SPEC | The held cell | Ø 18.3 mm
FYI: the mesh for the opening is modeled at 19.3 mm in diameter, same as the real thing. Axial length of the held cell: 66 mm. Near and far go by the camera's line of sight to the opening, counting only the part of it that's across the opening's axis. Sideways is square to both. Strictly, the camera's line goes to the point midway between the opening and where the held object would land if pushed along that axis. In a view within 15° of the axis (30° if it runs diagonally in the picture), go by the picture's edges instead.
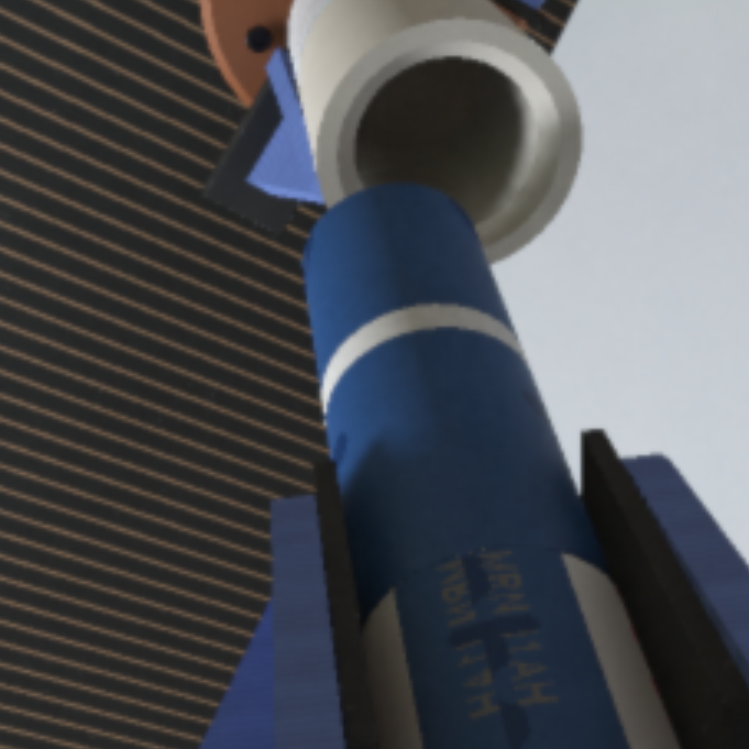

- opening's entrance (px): (449, 153)
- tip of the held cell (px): (390, 257)
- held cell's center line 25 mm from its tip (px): (434, 421)
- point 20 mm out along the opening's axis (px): (490, 225)
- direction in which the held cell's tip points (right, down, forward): [-0.07, -0.57, 0.82]
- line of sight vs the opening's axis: 21°
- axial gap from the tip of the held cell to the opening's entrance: 0.0043 m
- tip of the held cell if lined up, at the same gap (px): (456, 166)
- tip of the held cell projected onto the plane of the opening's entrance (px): (385, 241)

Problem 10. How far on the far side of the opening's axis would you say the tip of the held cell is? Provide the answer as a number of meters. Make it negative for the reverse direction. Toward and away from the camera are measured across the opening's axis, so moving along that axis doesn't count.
0.0063

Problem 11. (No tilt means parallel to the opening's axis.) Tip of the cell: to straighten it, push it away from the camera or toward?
Away

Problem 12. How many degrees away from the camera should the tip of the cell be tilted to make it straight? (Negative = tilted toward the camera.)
10°
